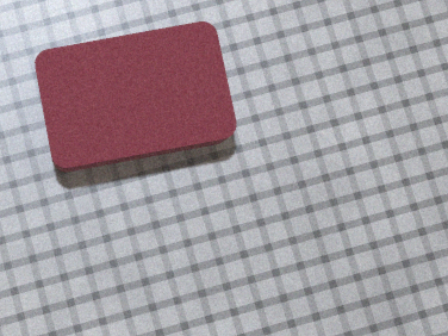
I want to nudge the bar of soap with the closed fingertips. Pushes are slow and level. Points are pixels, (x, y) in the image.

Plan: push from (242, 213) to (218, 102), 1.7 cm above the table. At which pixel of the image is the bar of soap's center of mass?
(133, 97)

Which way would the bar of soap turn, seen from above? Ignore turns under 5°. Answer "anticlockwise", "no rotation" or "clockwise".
anticlockwise
